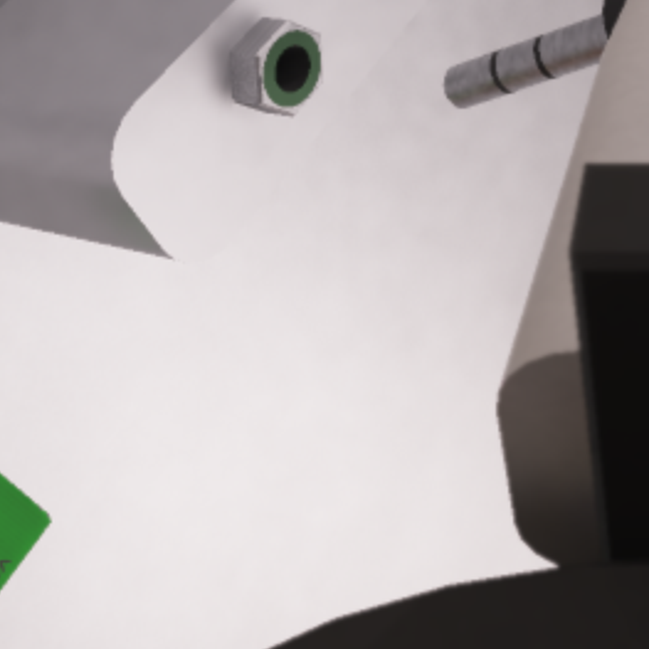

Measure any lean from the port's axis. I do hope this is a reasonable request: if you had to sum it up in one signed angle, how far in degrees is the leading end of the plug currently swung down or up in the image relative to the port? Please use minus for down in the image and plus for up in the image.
-21.0°

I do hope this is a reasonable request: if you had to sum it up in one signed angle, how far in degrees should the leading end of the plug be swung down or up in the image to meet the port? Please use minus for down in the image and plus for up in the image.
+21.0°

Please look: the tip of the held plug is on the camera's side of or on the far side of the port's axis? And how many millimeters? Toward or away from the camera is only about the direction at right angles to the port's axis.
13.4 mm to the far side

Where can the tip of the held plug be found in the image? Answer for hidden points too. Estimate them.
(453, 89)

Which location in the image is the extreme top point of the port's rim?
(297, 45)

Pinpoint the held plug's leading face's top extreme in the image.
(451, 74)

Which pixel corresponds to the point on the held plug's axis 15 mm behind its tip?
(538, 59)

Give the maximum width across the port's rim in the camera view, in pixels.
49

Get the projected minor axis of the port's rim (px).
34

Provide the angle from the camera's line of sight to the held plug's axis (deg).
53.2

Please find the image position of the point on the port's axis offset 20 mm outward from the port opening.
(406, 82)

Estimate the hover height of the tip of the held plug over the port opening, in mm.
17.6

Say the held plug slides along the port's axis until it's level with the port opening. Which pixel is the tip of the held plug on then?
(358, 77)

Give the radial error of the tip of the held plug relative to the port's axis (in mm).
13.4
